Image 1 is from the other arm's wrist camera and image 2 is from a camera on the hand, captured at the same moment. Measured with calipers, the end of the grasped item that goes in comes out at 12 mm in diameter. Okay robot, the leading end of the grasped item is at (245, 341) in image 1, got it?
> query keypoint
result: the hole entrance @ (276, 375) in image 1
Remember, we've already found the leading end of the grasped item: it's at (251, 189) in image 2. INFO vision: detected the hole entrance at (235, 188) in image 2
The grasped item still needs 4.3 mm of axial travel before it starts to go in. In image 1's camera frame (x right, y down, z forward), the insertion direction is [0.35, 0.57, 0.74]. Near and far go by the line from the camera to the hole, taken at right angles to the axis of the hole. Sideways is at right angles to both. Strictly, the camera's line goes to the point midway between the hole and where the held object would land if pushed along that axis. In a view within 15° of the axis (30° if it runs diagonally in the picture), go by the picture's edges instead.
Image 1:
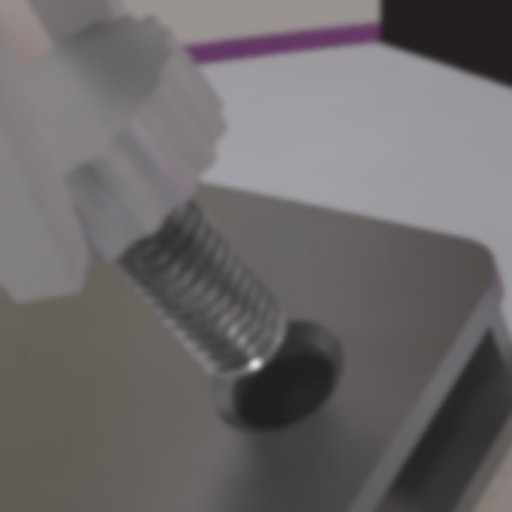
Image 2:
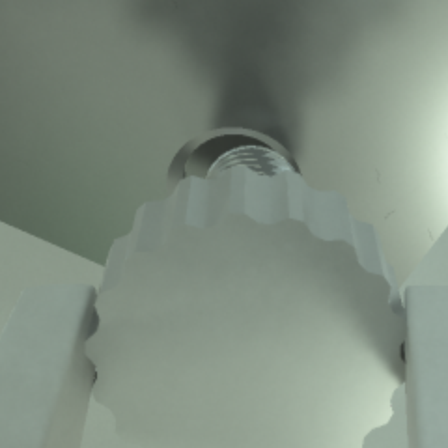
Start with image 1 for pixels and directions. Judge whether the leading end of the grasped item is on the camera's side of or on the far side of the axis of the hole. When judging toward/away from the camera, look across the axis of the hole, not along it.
far side
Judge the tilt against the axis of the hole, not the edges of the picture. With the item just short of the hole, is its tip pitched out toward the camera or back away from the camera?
Out toward the camera
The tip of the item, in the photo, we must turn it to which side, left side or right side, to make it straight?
left
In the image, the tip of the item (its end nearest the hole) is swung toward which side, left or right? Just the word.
right
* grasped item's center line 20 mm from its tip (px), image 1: (155, 230)
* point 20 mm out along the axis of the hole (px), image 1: (212, 265)
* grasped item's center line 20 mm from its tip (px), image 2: (250, 264)
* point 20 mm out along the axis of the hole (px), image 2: (225, 283)
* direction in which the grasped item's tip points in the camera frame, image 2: [-0.07, -0.47, 0.88]
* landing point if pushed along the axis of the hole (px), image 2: (253, 171)
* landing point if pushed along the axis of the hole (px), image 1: (259, 363)
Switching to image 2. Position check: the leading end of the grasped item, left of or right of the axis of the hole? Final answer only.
right
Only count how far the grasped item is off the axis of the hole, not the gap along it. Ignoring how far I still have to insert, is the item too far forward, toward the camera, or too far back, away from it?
It's too far forward.
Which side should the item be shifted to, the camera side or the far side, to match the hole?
The far side, 3 mm.
